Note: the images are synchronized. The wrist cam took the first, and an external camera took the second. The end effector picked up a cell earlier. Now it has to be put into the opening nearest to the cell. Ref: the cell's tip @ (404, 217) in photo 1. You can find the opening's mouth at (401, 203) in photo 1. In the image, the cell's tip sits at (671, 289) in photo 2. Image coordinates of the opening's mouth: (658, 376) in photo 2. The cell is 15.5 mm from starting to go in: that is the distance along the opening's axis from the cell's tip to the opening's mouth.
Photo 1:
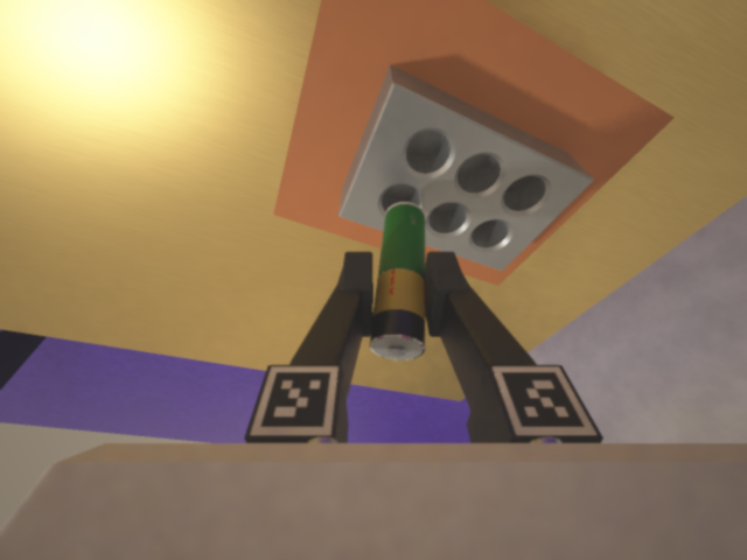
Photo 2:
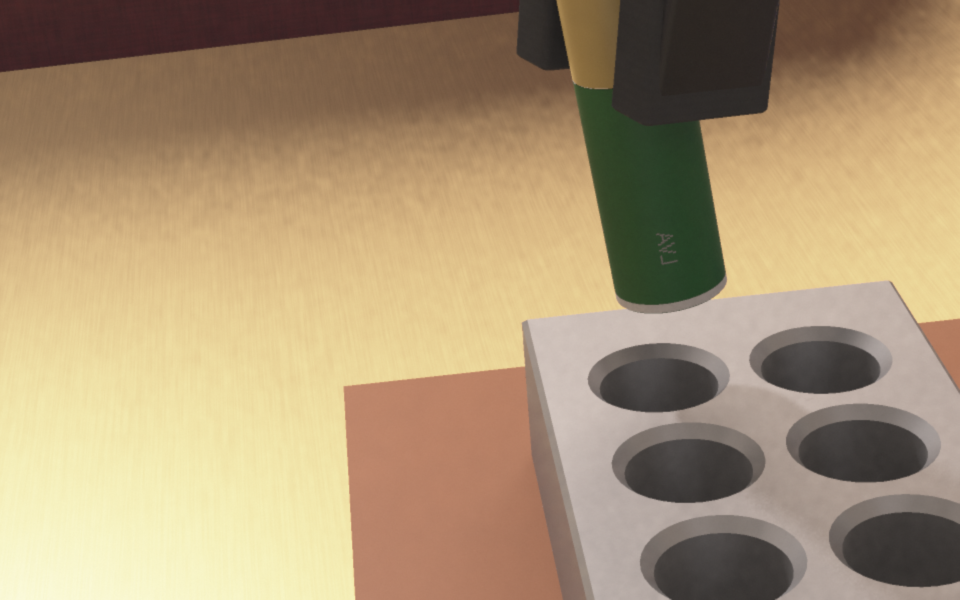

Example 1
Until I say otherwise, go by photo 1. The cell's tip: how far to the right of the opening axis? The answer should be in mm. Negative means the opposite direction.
1.0
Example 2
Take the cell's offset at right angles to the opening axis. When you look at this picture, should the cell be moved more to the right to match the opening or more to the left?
left
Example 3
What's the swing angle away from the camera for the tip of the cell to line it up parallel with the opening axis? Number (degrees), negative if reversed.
4.3
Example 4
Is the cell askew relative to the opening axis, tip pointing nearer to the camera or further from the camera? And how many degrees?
4.3 degrees nearer
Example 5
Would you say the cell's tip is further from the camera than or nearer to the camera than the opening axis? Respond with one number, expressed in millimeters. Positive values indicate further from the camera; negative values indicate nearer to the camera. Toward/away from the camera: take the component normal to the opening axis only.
-2.8
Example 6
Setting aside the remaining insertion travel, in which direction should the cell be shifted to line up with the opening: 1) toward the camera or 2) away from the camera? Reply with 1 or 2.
2
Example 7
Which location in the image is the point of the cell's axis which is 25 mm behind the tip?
(402, 257)
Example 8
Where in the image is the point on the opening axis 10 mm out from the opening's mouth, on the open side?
(402, 215)
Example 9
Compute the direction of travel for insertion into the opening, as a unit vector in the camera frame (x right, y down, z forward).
[0.00, -0.71, 0.70]
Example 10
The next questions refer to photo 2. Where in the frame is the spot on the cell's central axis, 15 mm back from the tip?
(656, 205)
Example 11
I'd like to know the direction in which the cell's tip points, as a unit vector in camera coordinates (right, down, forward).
[0.21, 0.89, 0.40]
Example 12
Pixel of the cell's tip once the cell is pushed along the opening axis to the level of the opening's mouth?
(674, 373)
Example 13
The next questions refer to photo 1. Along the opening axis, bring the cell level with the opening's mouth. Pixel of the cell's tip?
(402, 198)
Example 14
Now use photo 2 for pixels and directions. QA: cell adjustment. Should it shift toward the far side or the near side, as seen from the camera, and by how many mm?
Near side, 1.1 mm
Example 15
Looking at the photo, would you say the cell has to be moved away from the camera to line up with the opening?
No
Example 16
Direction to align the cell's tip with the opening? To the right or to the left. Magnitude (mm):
2.7 mm left
